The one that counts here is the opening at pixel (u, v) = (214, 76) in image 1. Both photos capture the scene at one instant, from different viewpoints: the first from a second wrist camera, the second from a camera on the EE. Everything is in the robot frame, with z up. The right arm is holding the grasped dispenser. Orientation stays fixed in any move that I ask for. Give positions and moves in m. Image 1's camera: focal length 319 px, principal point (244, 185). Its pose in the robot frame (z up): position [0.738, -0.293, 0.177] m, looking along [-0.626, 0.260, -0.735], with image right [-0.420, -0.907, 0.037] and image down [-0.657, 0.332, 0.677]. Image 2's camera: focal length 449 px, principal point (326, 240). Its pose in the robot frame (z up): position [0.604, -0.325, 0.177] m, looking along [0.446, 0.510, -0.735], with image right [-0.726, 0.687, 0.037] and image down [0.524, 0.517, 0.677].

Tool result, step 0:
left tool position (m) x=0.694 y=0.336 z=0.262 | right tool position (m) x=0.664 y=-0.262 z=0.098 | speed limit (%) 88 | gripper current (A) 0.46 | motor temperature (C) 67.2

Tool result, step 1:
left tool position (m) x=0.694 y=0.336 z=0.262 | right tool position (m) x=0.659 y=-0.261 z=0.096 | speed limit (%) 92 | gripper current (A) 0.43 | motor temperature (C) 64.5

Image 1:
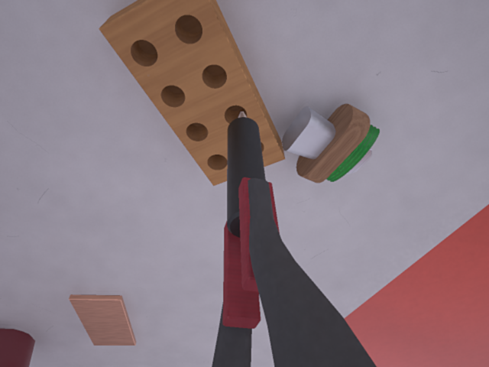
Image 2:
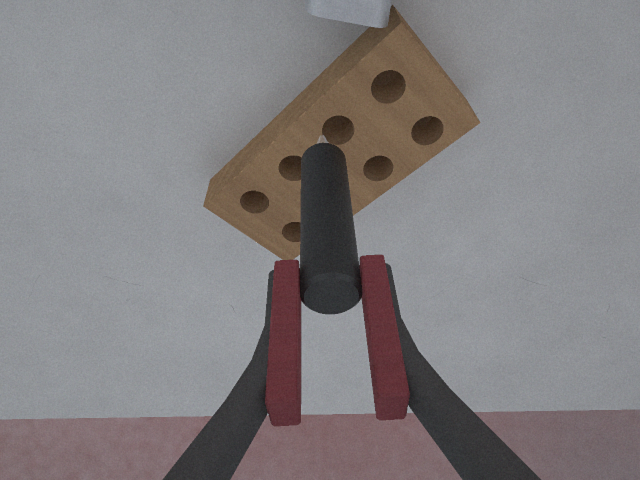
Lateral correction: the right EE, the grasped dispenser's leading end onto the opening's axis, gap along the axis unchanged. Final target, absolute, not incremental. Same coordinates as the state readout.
x=0.680 y=-0.256 z=0.096

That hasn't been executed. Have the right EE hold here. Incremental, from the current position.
x=0.000 y=0.000 z=0.000
